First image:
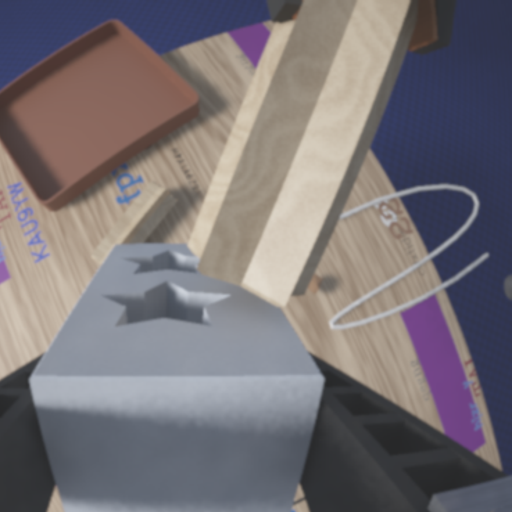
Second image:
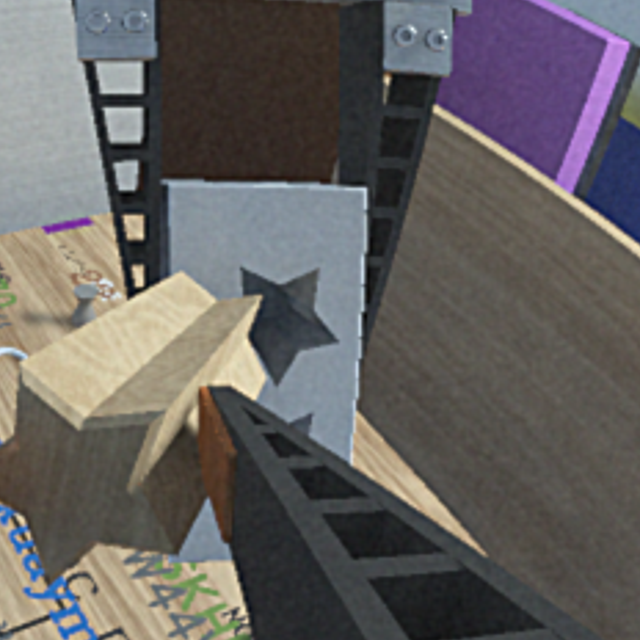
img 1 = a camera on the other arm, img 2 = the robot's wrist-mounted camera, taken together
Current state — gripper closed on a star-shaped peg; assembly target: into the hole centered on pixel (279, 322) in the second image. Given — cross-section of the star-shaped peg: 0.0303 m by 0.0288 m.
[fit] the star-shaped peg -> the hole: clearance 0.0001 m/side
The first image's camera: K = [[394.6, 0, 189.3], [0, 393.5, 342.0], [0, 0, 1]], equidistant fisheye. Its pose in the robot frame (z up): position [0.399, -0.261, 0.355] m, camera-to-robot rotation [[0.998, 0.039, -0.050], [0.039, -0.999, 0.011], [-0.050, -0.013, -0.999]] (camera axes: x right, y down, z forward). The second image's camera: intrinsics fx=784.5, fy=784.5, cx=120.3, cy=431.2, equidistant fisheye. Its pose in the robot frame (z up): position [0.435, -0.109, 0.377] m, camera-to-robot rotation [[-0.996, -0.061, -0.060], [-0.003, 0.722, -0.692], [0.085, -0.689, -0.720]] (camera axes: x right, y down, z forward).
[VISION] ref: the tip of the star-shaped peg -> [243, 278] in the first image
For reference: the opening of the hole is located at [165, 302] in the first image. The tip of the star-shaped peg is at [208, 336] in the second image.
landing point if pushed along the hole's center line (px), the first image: [241, 299]

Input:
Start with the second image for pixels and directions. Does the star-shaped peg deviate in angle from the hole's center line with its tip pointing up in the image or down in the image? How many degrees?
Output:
0°
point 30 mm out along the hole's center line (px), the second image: [313, 351]
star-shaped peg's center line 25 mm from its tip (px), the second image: [184, 362]

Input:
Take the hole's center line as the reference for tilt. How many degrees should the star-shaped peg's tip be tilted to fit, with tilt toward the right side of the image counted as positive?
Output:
-19°

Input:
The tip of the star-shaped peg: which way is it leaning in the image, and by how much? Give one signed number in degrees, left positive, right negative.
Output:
-19°
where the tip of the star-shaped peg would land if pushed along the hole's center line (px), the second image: [205, 331]
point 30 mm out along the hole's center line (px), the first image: [164, 165]

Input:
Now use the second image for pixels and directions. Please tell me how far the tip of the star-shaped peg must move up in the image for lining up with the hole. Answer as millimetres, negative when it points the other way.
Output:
2.4
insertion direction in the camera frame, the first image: [-0.01, 0.89, 0.45]
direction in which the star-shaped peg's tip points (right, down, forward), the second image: [0.29, -0.32, 0.90]
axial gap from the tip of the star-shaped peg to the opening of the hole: 5.1 mm

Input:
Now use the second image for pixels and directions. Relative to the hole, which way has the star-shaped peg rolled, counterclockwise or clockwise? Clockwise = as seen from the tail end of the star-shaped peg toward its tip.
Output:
clockwise

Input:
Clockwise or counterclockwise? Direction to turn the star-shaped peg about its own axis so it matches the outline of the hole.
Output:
counterclockwise

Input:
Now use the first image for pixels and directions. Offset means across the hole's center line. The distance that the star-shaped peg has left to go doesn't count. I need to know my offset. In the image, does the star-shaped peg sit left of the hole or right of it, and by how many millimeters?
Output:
Right of it, 17.3 mm

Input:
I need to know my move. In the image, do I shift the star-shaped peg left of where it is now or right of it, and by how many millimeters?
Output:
Left of it, 17.3 mm
